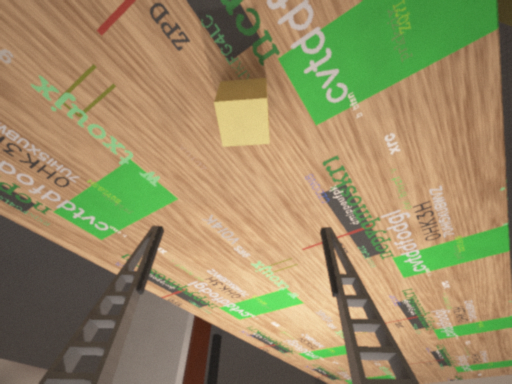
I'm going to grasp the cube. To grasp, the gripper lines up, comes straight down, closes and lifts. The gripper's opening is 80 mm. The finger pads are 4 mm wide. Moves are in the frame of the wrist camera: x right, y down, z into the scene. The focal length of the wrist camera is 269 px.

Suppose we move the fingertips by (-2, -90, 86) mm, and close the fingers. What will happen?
It's held firmly, and lifts cleanly.

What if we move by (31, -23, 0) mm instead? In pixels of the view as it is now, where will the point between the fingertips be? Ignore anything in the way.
(302, 184)

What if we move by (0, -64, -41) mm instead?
(235, 64)
